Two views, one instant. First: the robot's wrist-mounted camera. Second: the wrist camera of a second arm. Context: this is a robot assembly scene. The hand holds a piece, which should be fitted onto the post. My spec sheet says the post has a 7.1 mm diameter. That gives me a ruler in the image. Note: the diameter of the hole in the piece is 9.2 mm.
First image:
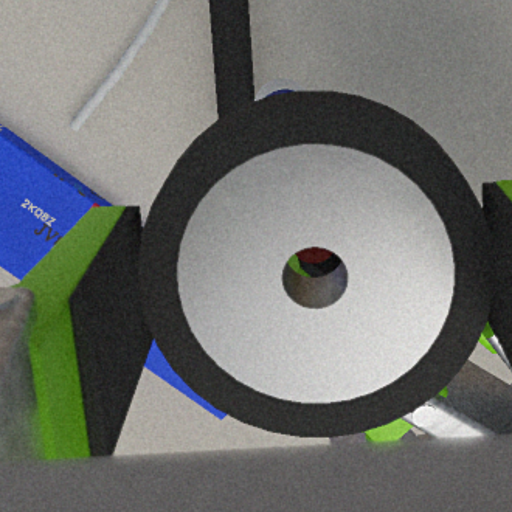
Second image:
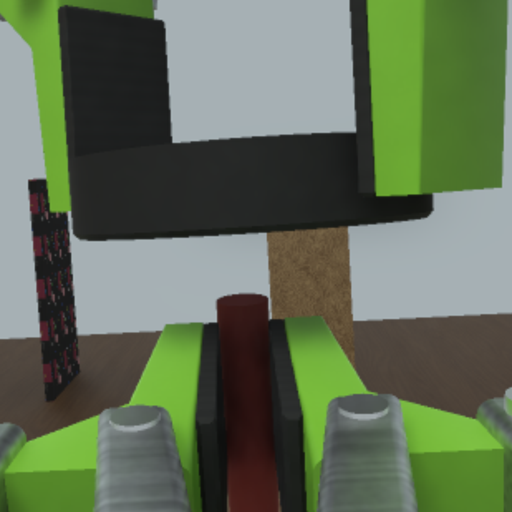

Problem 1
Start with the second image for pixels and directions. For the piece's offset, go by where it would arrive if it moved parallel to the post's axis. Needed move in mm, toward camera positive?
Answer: 3.3 mm

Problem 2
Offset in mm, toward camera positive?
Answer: -3.3 mm

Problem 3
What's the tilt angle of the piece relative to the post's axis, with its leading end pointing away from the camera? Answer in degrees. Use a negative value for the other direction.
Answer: -7

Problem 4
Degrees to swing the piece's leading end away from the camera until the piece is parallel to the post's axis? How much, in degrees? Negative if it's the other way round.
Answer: 7

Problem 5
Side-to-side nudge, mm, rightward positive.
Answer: -1.9 mm

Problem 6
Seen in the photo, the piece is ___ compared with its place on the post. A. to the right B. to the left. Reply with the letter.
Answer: A
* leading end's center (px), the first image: [314, 249]
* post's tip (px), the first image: [313, 243]
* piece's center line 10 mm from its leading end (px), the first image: [314, 276]
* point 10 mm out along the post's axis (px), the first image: [320, 273]
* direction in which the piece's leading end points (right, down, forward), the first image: [0.03, -0.20, 0.98]
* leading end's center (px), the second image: [251, 227]
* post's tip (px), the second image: [242, 299]
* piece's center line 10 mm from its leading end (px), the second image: [247, 155]
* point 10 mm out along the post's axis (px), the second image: [237, 227]
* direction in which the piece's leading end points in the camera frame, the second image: [0.07, 1.00, 0.04]
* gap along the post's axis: 9.3 mm
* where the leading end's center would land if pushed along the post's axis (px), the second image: [255, 293]
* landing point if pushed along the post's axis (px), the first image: [308, 223]
